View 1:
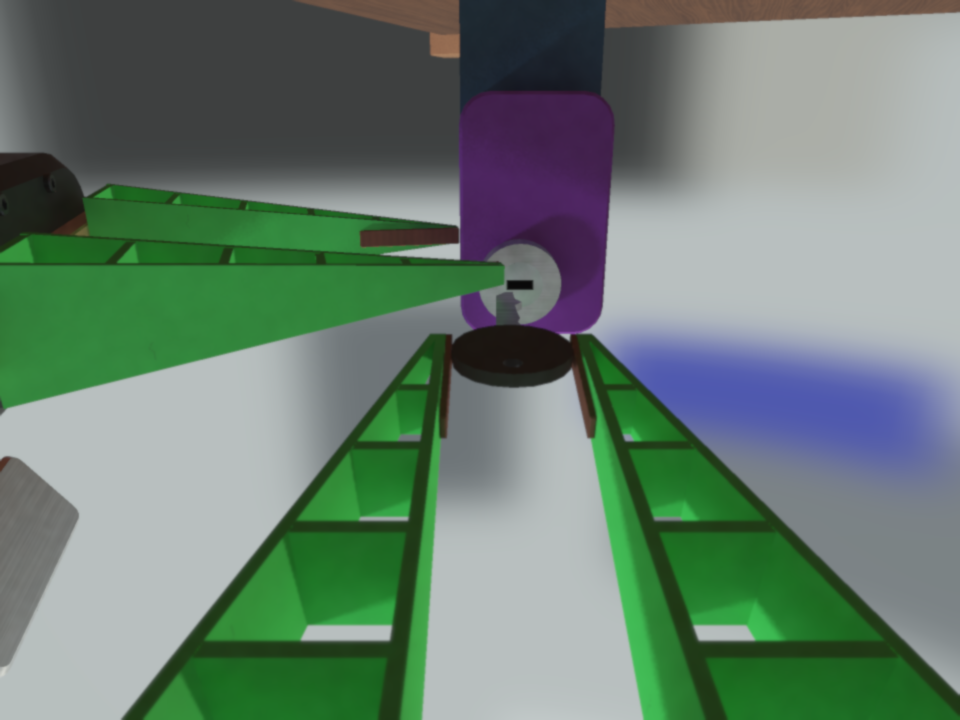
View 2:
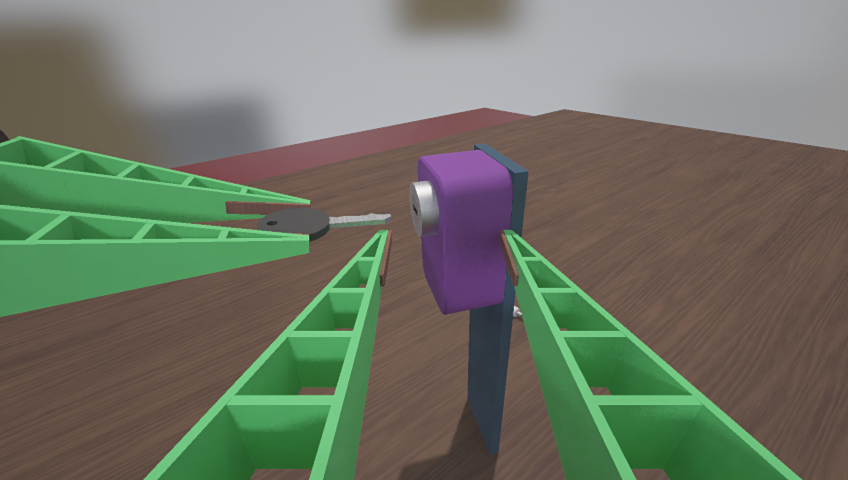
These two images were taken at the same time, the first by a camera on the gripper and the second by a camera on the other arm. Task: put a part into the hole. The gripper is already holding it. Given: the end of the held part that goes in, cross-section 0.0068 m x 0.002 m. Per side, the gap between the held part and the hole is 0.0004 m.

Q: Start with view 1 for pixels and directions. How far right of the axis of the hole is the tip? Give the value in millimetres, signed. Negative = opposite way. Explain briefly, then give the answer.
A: Tip at x=508, y=295, hole at x=519, y=285
Gap along the axis ≈ 11.2 mm
Pushed straight in, it lands at x=507, y=285
Its miss has a component of 12.7 px left
Scale that way ≈ 3.59 px/mm
Offset = 12.7 / 3.59 = 3.5 mm
=> -3.5
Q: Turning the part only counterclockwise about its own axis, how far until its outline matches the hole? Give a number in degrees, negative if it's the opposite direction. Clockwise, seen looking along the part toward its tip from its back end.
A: 0
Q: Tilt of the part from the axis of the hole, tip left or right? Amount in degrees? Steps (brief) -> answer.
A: Tip at x=508, y=295
30 mm back along its center line: x=511, y=341
If it were straight, that would be at x=514, y=330
The difference has a component of 2.8 px left
At about 4.51 px/mm, that's 2.8 / 4.51 = 0.6 mm
Its back end leans asin(0.6 / 30) = 1° that way, so its tip points right
=> right, 1°
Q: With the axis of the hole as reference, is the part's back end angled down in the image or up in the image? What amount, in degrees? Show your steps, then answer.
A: Tip at x=508, y=295
30 mm back along its center line: x=511, y=341
If it were straight, that would be at x=514, y=330
The difference has a component of 10.8 px down in the image
At about 4.29 px/mm, that's 10.8 / 4.29 = 2.5 mm
Its back end leans asin(2.5 / 30) = 5° that way, so its tip points up in the image
=> down, 5°
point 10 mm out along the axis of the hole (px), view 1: x=522, y=294
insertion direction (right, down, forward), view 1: [0.00, -0.35, 0.94]
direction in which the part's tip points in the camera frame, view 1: [0.02, -0.42, 0.91]
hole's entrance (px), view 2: x=415, y=210
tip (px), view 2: x=390, y=217
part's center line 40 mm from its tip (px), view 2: x=285, y=225
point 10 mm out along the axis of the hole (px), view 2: x=391, y=213
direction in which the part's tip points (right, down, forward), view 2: [0.96, -0.10, 0.26]
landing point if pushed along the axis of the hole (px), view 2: x=417, y=213
